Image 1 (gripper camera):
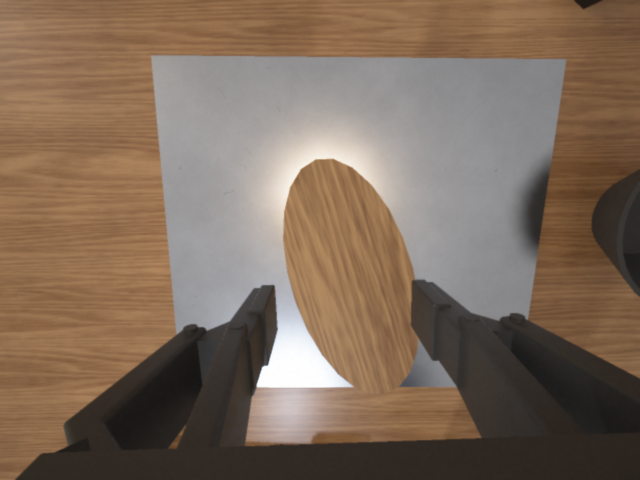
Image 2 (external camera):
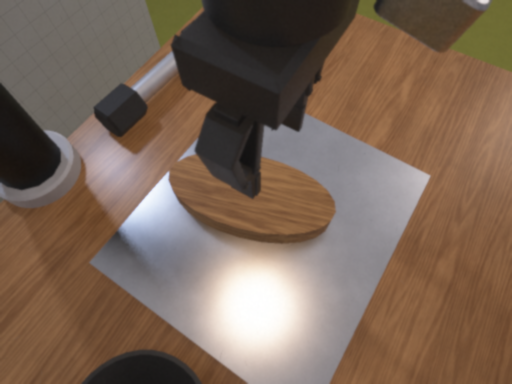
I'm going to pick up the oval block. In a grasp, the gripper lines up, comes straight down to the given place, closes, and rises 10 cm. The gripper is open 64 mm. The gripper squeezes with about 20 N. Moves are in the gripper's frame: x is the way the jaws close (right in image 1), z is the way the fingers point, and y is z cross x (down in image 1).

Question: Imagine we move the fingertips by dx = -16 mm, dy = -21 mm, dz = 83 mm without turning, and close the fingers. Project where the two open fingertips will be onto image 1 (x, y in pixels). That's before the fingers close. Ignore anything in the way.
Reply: (267, 234) and (356, 230)

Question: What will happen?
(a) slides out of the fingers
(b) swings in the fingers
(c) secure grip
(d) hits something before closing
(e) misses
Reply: d

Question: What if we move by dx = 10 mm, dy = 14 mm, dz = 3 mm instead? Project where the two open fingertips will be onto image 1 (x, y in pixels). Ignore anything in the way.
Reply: (299, 330) and (428, 326)

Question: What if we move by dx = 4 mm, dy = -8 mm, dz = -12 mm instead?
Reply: (281, 303) and (429, 297)

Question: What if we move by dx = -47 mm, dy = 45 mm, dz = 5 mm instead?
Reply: (192, 389) and (315, 384)

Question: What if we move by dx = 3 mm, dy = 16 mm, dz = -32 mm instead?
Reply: (275, 379) and (439, 373)
